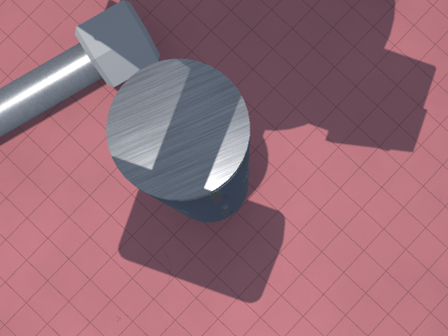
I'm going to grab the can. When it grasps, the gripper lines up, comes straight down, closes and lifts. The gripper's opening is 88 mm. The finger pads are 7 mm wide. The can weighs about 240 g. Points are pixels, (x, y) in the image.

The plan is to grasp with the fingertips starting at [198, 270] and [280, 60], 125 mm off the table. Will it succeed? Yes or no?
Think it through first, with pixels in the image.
Way in: clear.
The fingers overlap it by 9 mm from their tips.
They meet a corner or a slope.
That's too steep for friction to hold.
Answer: No
